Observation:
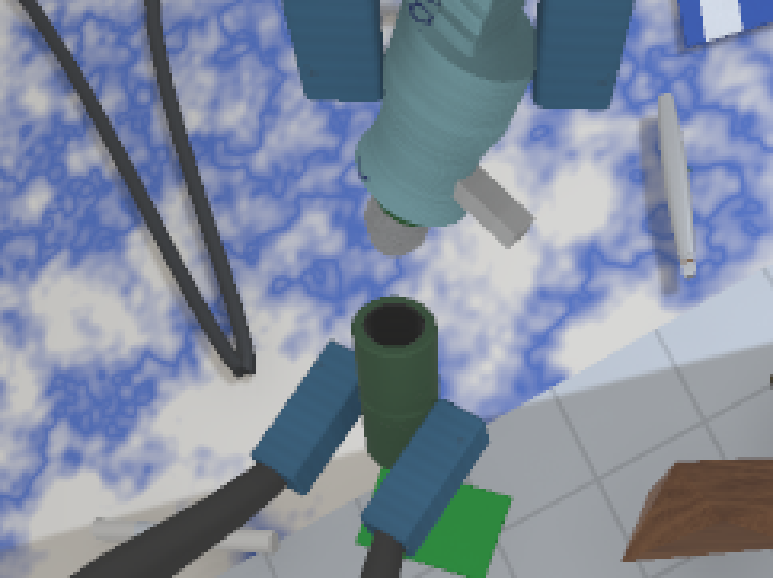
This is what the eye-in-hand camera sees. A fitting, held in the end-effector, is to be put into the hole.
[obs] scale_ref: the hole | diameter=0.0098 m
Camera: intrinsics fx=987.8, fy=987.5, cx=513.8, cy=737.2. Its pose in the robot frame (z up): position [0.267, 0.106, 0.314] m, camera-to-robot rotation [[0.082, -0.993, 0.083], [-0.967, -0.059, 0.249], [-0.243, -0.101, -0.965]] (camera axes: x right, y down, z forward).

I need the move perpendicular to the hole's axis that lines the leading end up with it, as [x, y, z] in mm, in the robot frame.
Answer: [1.9, 0.7, -0.5]
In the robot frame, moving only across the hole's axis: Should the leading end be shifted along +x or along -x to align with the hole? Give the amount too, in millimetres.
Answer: +x, 1.9 mm
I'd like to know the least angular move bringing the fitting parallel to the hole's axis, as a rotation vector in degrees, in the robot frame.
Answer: [-20, 3, 9]
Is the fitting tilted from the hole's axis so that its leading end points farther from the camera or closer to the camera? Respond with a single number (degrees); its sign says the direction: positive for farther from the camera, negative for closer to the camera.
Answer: +9
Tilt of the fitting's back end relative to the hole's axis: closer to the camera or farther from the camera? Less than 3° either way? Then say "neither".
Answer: Closer
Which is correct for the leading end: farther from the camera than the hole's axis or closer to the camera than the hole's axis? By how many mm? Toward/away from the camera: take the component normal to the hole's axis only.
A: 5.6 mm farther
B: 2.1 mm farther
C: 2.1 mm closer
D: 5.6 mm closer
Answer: C
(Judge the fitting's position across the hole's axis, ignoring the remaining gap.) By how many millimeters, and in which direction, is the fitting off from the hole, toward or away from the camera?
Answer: 2.1 mm toward the camera
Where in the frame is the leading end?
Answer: [389, 240]
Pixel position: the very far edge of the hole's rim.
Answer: [392, 304]
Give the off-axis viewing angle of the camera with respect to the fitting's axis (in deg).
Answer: 47°
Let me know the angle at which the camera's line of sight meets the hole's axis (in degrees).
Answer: 48°
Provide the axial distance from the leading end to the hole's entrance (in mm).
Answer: 17.8 mm
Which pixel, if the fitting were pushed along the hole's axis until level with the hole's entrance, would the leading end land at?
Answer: [396, 333]
